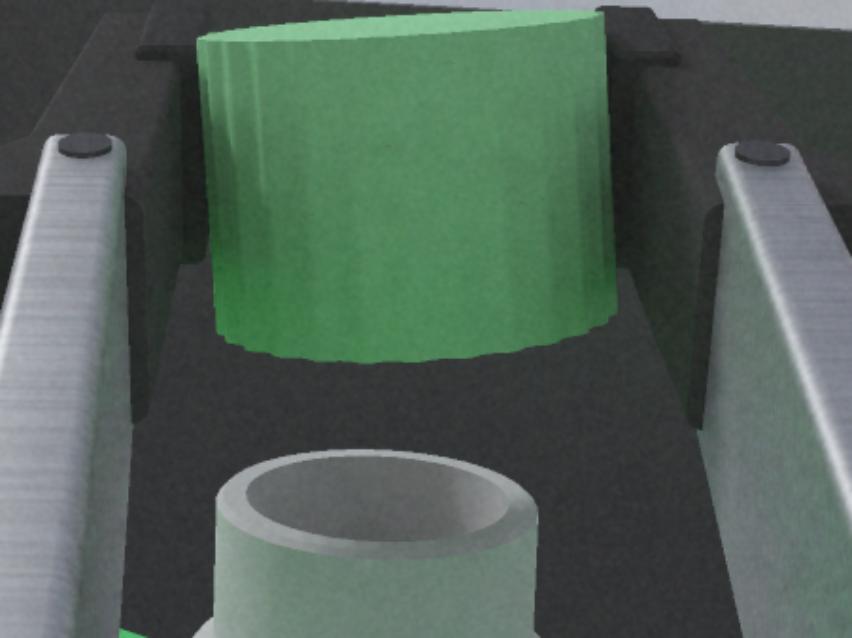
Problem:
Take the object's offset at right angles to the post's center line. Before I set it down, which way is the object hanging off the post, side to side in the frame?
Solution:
Right

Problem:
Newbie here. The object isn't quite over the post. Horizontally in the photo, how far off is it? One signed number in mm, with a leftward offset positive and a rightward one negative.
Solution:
-3.4 mm

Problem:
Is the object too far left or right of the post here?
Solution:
right

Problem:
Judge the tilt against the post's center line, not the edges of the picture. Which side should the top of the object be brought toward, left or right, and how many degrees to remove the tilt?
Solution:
Right, 5.3°

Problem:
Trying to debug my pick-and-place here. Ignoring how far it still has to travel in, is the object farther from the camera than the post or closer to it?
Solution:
Closer

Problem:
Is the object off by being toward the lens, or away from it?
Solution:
Toward the lens, 6.2 mm.
